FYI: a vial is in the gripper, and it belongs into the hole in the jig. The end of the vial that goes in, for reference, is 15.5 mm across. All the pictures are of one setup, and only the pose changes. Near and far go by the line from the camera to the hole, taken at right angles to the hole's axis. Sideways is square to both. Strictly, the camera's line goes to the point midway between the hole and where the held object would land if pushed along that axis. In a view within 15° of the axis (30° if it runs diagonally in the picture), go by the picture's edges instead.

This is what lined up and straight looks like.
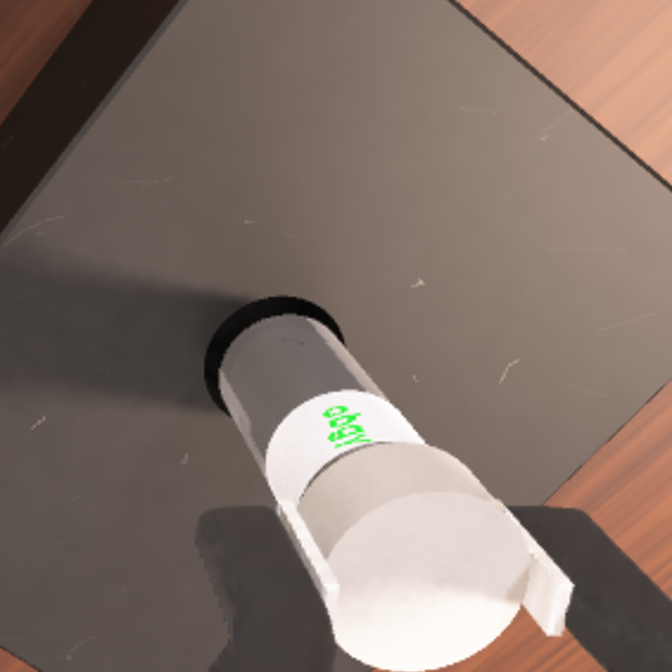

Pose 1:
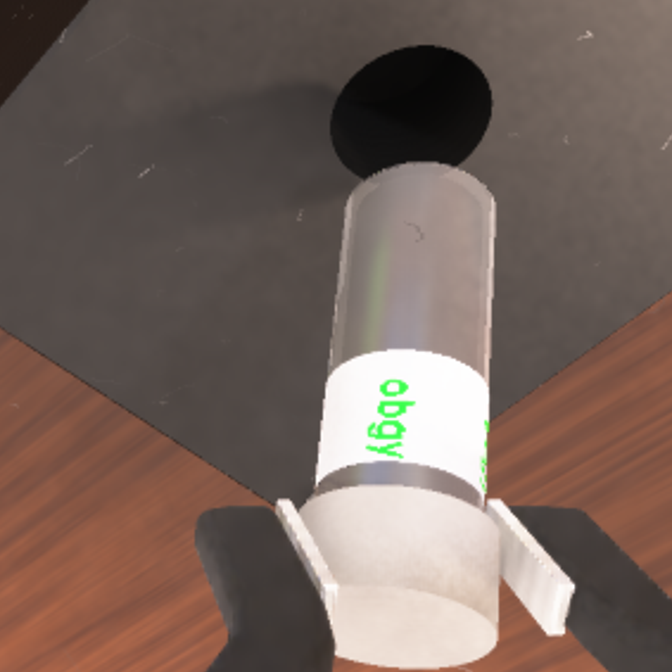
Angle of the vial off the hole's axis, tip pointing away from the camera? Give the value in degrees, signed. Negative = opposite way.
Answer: -14
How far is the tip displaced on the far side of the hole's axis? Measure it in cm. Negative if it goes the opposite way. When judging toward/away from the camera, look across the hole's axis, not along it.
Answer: 0.38

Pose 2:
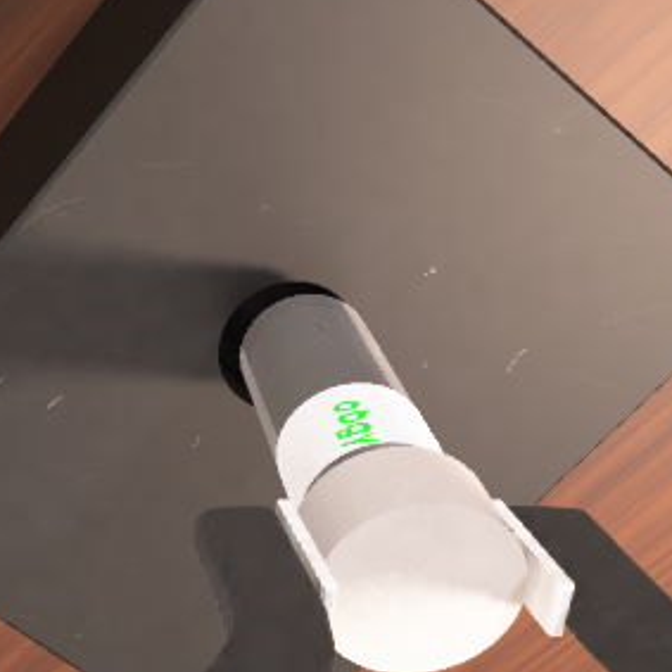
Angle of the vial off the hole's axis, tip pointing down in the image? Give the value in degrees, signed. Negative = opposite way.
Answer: -4
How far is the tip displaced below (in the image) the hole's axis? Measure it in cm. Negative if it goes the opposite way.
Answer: -0.21

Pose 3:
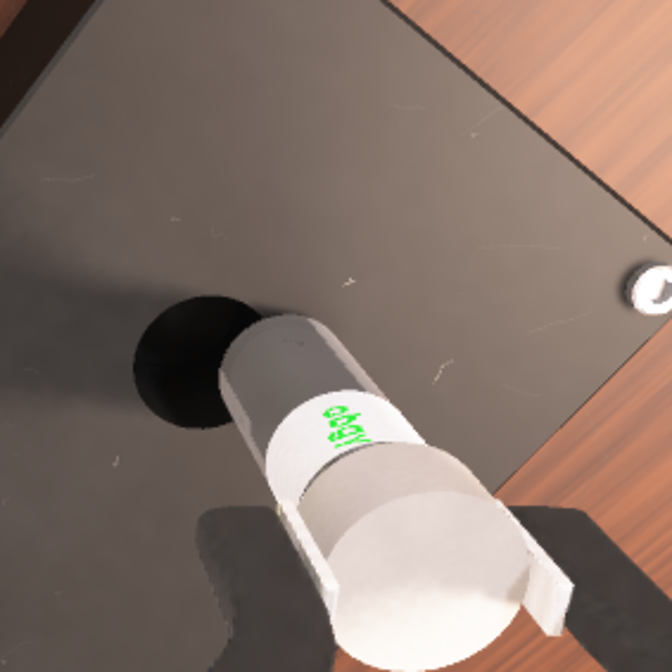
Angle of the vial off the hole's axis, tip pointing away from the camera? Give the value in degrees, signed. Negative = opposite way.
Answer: 0
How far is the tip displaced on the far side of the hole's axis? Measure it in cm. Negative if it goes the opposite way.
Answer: 0.60

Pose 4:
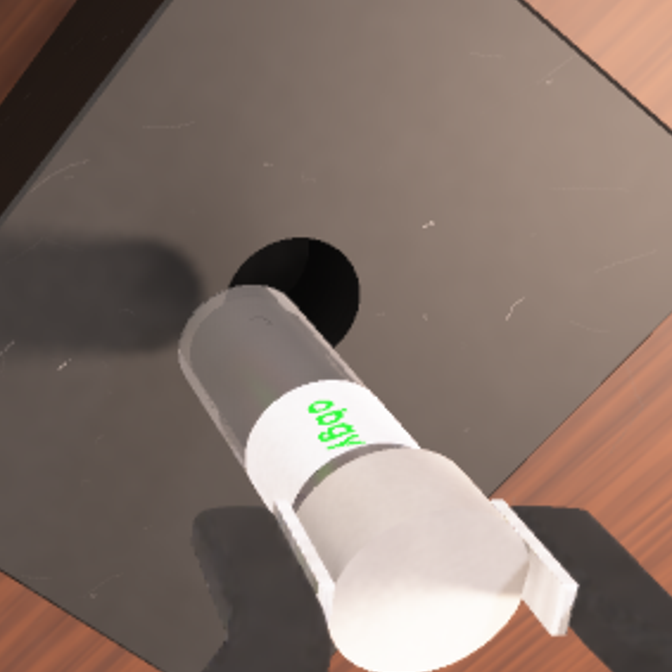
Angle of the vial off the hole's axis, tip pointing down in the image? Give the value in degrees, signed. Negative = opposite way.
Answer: -6
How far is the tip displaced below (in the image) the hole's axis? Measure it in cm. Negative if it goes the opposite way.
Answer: 0.04

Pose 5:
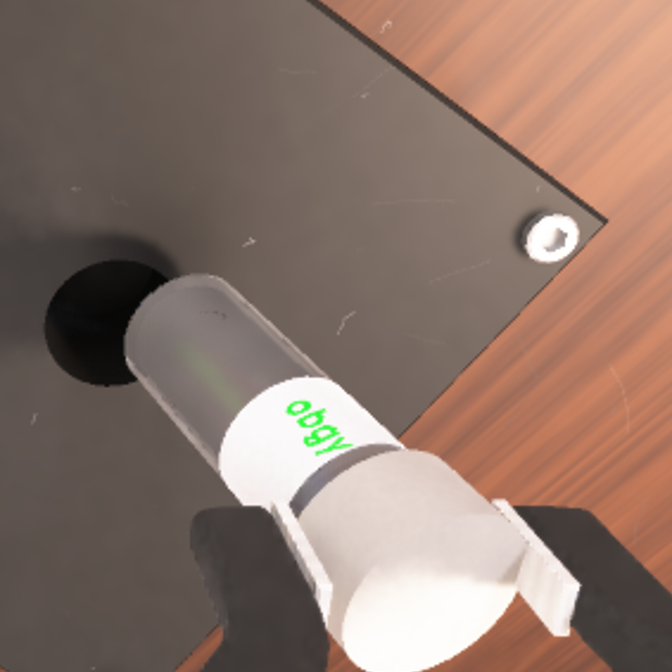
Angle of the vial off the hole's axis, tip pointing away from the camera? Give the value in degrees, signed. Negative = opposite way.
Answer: -11
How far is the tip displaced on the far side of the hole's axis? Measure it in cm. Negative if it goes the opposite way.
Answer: -0.10

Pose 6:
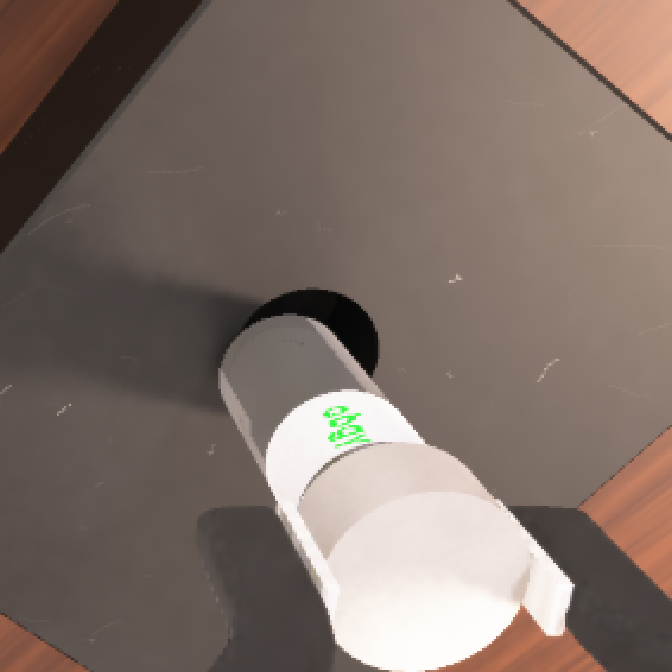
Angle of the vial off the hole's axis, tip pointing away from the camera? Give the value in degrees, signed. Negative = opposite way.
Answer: 0

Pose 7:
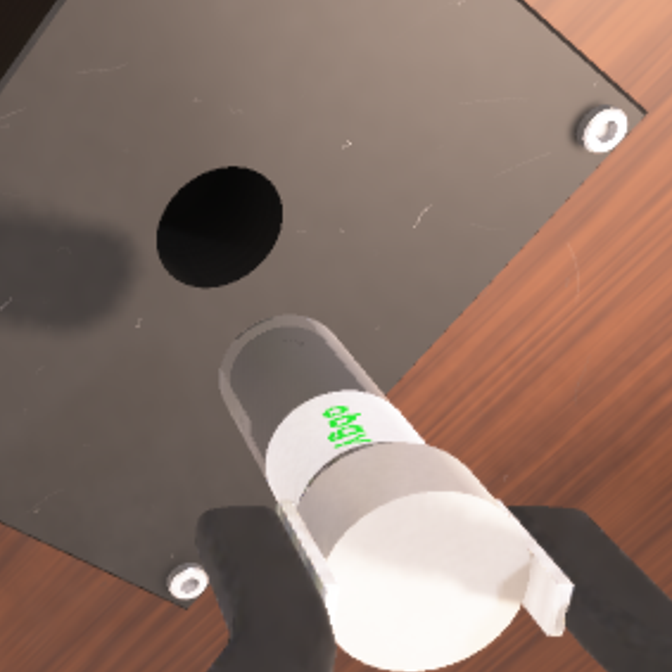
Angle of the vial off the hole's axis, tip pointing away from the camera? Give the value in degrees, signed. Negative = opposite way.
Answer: 14
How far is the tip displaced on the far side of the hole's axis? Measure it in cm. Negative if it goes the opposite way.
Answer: 0.68
